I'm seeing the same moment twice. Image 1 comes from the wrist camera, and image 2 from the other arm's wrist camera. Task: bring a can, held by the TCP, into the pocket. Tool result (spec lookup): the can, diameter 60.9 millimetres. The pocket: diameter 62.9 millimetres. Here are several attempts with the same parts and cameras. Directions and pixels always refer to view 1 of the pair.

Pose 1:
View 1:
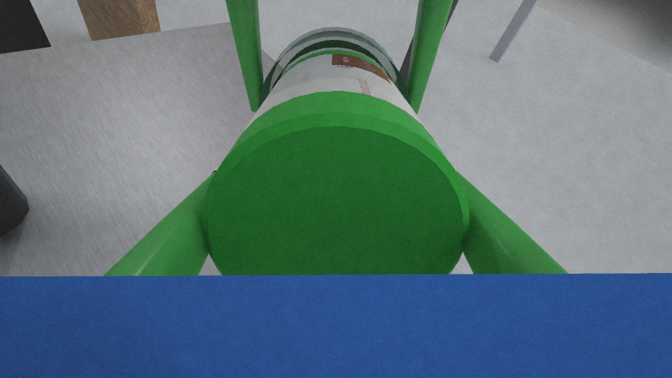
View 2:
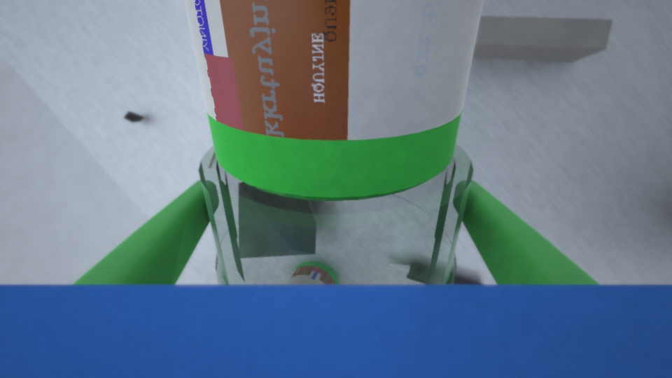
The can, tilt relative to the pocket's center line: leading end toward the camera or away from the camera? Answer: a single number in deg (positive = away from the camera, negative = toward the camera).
0
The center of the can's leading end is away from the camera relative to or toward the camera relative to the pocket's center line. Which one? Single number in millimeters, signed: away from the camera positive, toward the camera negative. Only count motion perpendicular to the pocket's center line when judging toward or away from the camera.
-1
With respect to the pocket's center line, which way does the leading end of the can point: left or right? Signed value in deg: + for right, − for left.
0
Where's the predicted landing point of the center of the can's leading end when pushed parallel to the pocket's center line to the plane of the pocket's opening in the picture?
(335, 119)
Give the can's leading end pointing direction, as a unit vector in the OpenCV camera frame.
[0.00, -0.51, 0.86]

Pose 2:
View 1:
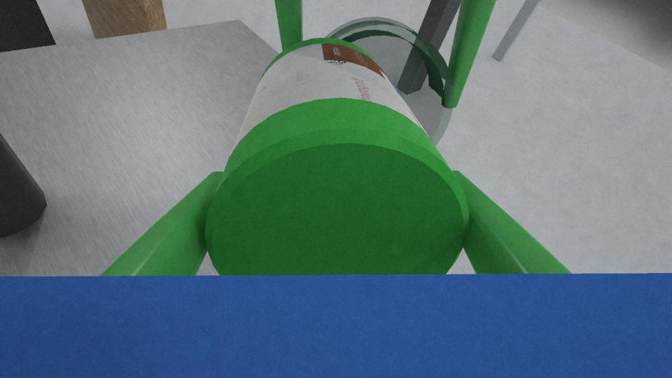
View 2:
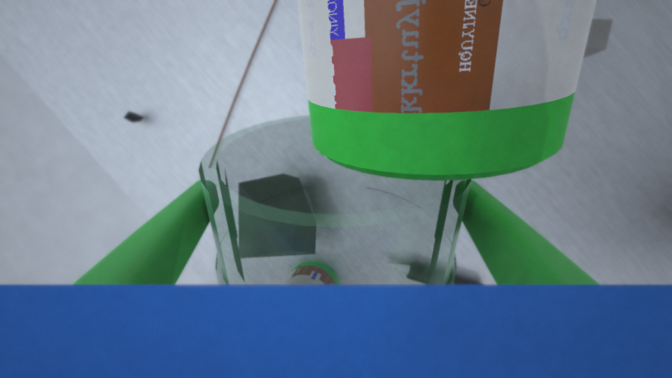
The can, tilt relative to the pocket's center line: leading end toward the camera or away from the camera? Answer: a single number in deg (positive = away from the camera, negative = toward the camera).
-5
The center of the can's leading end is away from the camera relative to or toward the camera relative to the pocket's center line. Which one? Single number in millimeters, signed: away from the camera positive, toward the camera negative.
-5
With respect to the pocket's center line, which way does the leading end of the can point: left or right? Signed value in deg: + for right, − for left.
-3
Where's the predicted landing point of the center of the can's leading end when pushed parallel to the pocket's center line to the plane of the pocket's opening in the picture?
(324, 107)
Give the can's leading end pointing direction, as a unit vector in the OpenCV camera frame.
[-0.07, -0.58, 0.81]

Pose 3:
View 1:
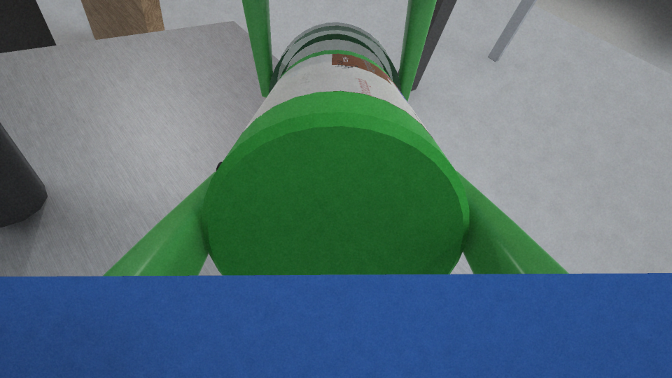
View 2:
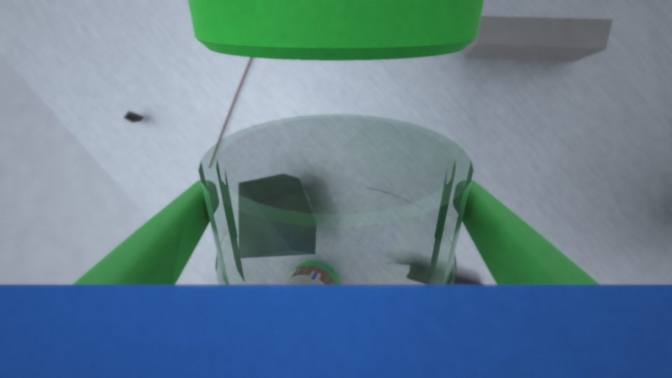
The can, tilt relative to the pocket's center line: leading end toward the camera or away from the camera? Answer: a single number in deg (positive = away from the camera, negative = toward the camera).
0
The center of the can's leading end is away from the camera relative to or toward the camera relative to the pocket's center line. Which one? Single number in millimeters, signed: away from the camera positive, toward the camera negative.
0
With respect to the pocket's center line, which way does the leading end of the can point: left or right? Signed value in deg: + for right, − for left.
0
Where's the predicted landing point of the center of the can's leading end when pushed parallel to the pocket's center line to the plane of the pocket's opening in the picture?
(335, 103)
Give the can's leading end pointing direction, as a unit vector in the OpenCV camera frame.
[0.00, -0.51, 0.86]

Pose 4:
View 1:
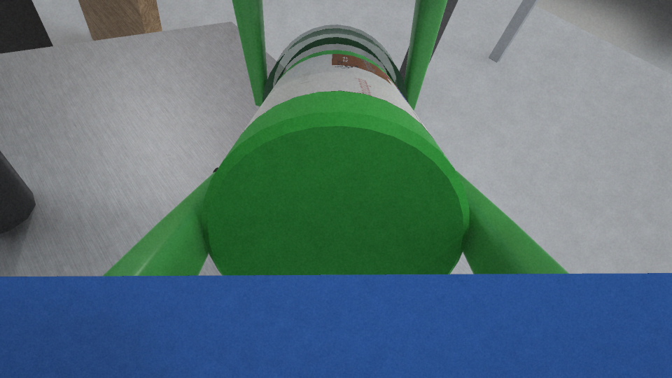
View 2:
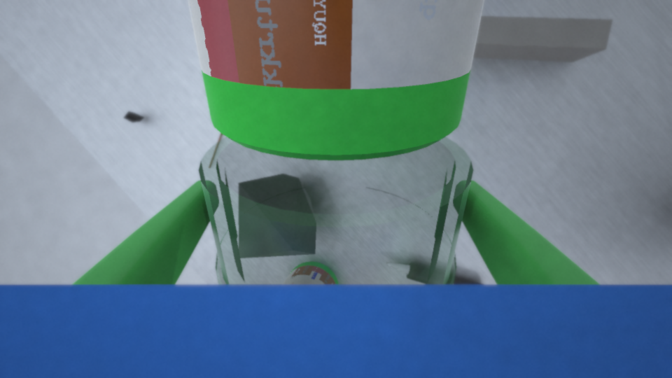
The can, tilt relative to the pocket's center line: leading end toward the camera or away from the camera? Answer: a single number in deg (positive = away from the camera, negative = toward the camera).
0
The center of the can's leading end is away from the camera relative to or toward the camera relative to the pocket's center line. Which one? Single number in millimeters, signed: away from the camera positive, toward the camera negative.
0
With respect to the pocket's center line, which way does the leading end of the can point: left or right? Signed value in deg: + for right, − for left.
0
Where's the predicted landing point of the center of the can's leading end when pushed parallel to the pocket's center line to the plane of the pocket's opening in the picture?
(335, 113)
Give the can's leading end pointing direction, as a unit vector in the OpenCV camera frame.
[0.00, -0.51, 0.86]

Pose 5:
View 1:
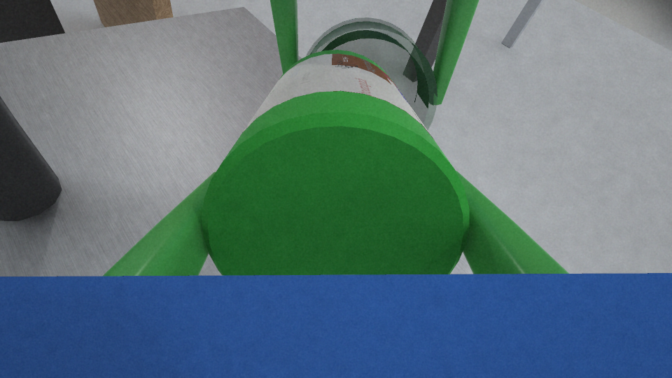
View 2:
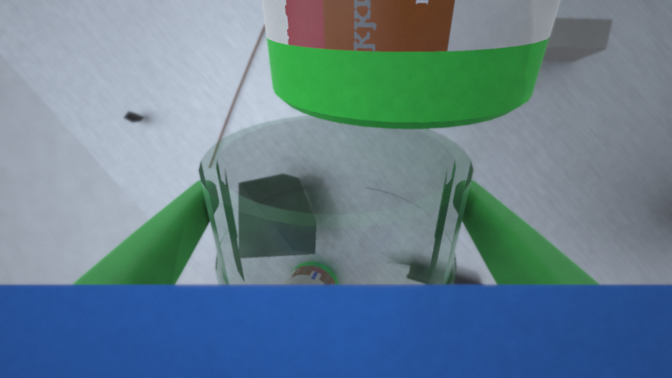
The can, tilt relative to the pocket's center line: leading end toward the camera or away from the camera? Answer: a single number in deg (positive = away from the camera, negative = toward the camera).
2
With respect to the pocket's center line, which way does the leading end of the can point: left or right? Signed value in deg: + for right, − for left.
-1
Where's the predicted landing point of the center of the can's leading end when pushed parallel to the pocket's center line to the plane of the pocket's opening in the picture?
(335, 108)
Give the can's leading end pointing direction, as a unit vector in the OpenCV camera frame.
[0.00, -0.51, 0.86]
